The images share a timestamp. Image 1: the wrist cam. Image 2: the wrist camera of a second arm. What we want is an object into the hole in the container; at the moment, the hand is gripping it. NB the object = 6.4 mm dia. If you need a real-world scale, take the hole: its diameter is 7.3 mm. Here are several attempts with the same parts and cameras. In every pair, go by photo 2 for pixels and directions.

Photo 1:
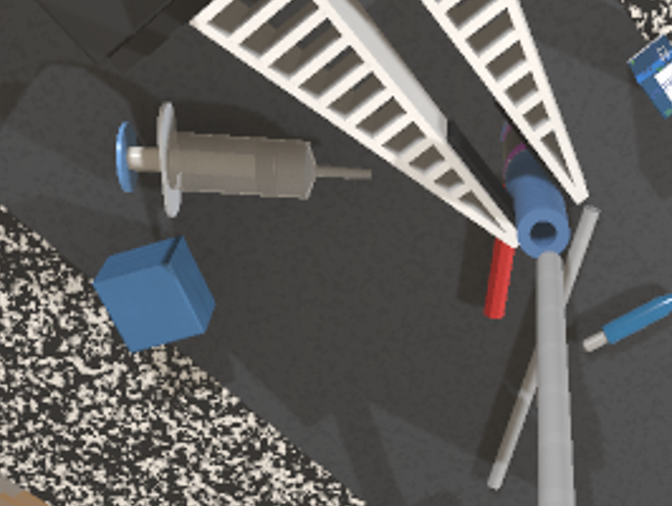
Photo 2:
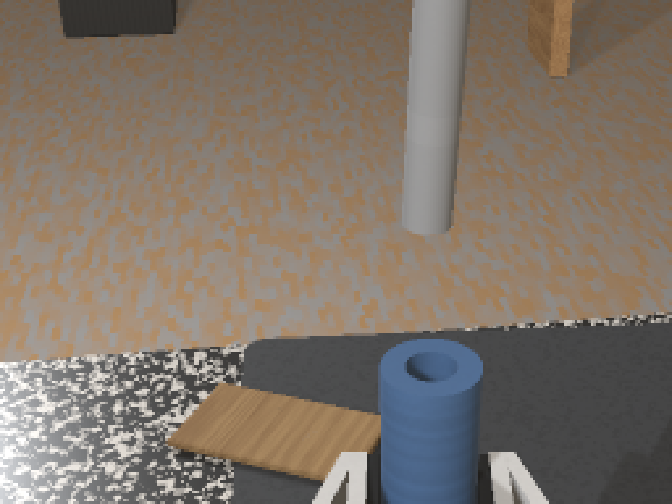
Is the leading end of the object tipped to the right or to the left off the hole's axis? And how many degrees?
3° left
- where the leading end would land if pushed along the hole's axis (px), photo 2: [424, 369]
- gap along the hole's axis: 22.1 mm

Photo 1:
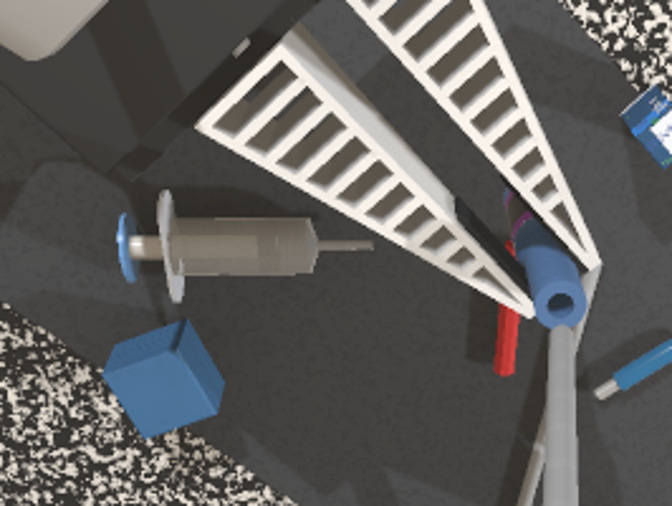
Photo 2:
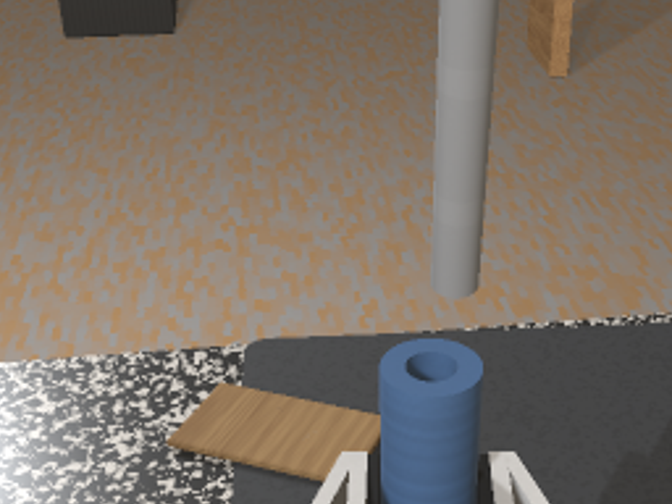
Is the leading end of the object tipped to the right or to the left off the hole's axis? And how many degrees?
1° left
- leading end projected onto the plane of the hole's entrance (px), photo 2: [452, 358]
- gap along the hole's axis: 12.1 mm

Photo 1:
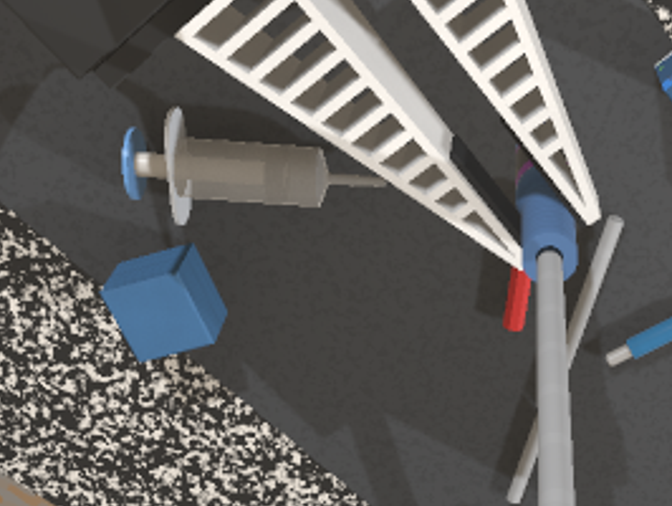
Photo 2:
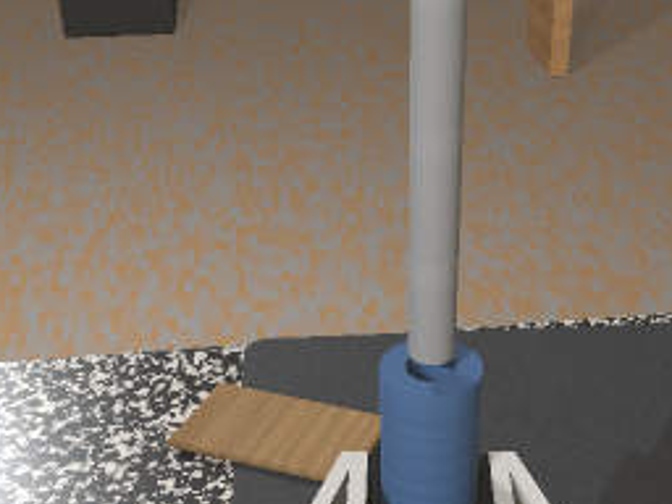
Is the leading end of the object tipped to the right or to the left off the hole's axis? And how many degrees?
0°
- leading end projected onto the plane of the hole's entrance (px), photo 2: [431, 366]
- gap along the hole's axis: 2.4 mm

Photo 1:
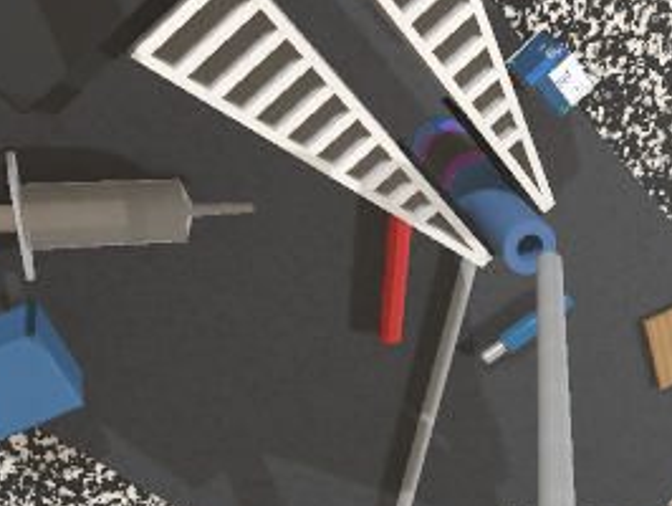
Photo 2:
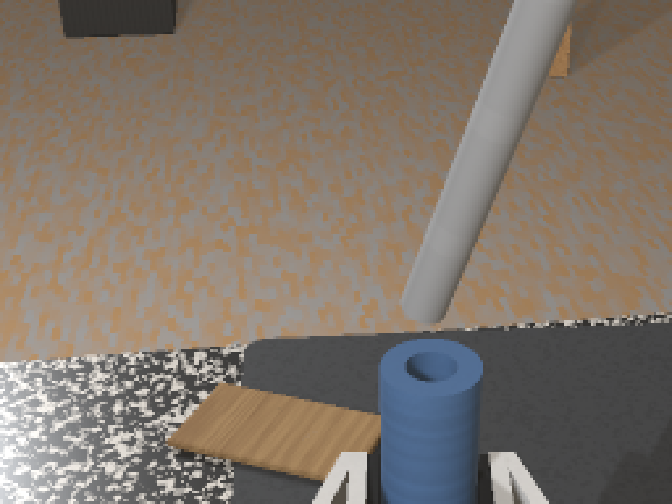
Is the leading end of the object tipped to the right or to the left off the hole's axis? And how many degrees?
16° left
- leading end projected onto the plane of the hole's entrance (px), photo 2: [422, 356]
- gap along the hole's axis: 8.0 mm
